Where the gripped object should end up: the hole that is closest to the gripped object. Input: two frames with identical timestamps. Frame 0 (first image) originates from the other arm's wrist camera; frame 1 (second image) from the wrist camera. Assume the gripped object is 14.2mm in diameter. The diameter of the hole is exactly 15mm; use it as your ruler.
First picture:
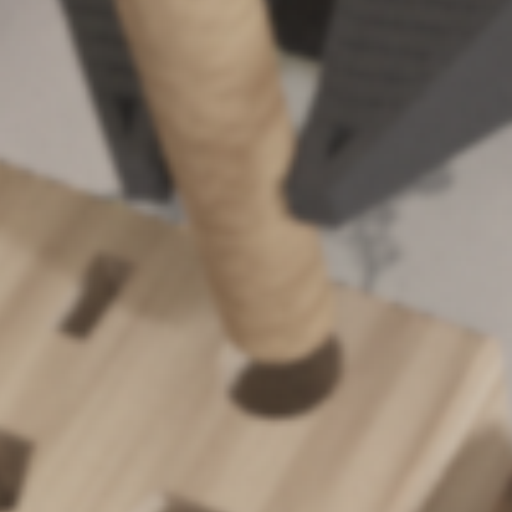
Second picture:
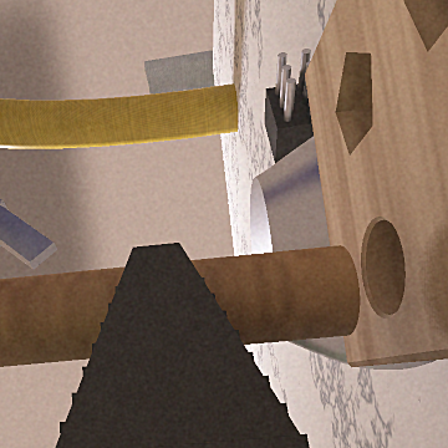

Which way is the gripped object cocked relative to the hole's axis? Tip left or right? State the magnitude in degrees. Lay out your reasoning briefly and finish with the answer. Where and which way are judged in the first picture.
Tip at [278, 313]
50 mm back along its center line: [197, 27]
If it were straight, that would be at [197, 27]
The difference has a component of 0.2 px left
At about 9.74 px/mm, that's 0.2 / 9.74 = 0.0 mm
Its back end leans asin(0.0 / 50) = 0° that way
So: 0°

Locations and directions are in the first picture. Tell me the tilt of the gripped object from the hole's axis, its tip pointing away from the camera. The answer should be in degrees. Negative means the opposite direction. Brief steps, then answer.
If it were straight, the gripped object would be seen about 37° from end-on
It's seen about 37° from end-on
Its back end leans 37 - 37 = 0°
So: 0

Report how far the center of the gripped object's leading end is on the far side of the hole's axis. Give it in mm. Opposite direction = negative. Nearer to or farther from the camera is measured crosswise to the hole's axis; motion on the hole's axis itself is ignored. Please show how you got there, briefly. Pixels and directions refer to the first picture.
The first picture: tip at [278, 313], hole at [281, 366]
The second picture: tip at [342, 290], hole at [381, 268]
Let g be the gap along the axis, d the offset away from the first picture's camera, and s the offset to the right in the first picture
s ≈ 1.5 mm
In the first picture it looks 6.3 mm out along the axis: 0.59 g + 0.81 d = 6.3
In the second picture it looks 5.7 mm out along the axis: 0.92 g - 0.31 d + 0.23 s = 5.7
Solving: g = 6.8 mm, d = 2.8 mm
So: 2.8

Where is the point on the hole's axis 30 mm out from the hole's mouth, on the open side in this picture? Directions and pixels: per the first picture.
[237, 215]

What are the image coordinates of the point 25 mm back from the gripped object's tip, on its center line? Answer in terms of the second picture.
[183, 305]

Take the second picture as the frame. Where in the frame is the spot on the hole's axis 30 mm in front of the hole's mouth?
[192, 286]

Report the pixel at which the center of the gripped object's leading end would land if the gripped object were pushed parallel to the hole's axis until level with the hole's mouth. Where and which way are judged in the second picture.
[386, 286]

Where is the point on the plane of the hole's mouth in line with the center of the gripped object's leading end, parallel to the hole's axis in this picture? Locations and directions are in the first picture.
[287, 345]
